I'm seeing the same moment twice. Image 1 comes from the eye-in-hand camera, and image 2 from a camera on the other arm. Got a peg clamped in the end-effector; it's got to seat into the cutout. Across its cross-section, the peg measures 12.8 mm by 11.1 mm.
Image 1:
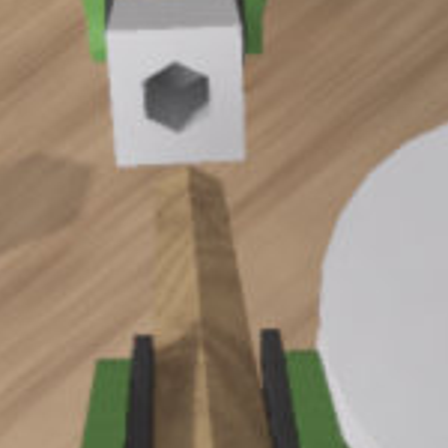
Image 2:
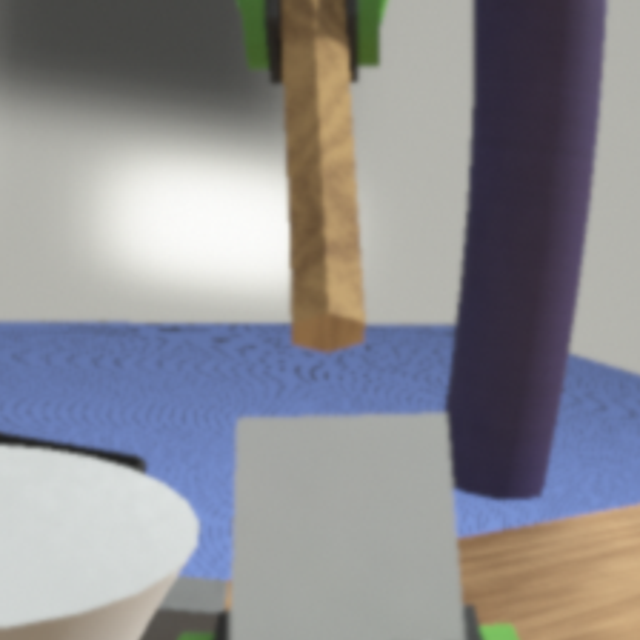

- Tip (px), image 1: x=190, y=200
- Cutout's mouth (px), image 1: x=177, y=97
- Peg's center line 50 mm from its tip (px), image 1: x=204, y=356
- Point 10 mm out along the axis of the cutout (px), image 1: x=176, y=116
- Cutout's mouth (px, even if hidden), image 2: x=343, y=462
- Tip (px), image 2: x=328, y=333
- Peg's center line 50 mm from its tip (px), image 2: x=315, y=77
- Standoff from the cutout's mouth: 25.7 mm
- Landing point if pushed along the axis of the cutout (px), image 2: x=330, y=489
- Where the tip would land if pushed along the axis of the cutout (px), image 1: x=188, y=143

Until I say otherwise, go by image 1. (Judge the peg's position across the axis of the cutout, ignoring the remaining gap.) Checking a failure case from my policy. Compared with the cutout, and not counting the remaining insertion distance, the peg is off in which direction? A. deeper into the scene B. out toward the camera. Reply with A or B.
A

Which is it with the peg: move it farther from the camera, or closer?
Move it closer to the camera, 9.2 mm.

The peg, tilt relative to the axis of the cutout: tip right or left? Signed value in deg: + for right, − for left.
-1

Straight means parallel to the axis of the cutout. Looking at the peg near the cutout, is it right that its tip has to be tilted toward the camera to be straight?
Yes

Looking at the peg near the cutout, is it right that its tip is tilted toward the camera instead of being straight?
No

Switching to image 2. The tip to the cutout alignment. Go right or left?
Right

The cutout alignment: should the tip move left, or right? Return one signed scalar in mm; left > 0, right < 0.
-1.7

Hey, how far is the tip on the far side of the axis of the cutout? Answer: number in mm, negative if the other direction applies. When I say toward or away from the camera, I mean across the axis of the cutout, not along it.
9.3

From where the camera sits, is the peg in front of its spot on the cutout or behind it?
behind
